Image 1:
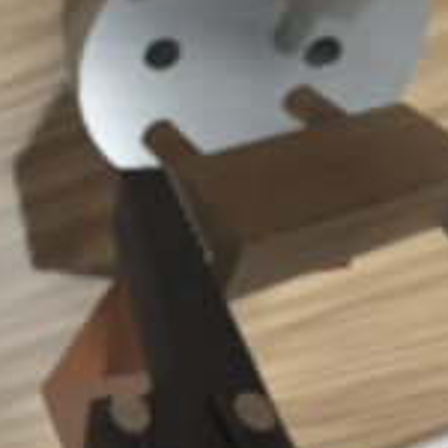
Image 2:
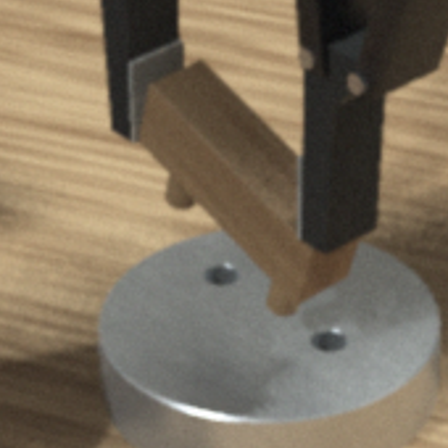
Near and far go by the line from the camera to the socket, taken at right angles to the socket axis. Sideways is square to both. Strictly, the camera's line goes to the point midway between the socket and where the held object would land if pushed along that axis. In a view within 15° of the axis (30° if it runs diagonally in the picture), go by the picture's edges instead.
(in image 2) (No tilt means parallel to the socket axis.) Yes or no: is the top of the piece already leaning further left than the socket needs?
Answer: no
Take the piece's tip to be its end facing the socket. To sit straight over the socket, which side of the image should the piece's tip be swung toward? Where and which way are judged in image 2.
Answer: Right
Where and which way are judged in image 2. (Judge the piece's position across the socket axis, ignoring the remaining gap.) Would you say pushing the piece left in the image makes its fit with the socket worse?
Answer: Yes
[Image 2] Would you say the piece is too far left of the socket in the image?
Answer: Yes
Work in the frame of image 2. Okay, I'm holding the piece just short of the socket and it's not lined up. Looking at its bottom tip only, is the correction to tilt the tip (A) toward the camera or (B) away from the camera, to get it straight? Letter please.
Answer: A
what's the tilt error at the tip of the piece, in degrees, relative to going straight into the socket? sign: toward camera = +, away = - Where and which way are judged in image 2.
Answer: -17°
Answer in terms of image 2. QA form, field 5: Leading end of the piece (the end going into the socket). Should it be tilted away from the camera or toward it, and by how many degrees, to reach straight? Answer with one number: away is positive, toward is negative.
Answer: -17°
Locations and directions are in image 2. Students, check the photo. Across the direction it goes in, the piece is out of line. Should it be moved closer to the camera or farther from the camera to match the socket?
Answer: Closer
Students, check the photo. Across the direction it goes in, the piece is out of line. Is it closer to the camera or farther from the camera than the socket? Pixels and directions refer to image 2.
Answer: Farther
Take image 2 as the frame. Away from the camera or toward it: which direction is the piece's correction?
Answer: Toward the camera.
